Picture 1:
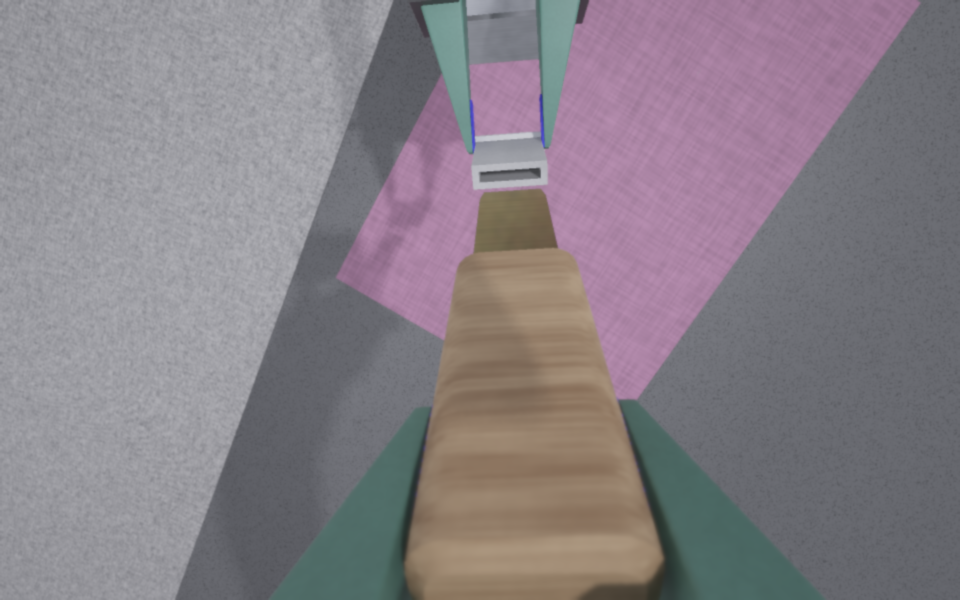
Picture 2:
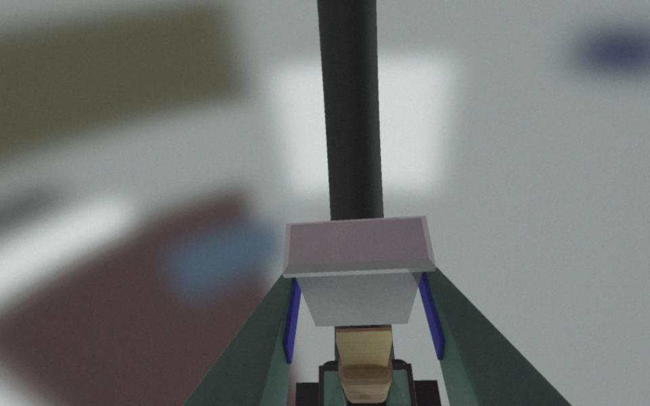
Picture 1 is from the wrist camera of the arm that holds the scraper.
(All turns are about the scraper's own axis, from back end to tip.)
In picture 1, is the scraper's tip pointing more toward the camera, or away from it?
Away
